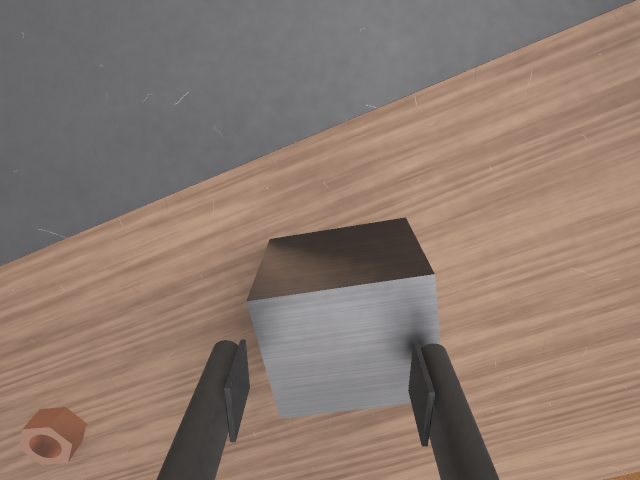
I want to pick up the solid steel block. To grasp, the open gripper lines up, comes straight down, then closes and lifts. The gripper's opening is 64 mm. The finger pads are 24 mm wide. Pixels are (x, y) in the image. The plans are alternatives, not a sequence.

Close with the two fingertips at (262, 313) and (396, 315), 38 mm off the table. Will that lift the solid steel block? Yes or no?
No

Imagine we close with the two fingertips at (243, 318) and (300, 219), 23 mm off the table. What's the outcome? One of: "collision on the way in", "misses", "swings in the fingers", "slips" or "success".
slips

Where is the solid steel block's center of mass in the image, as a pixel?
(347, 310)
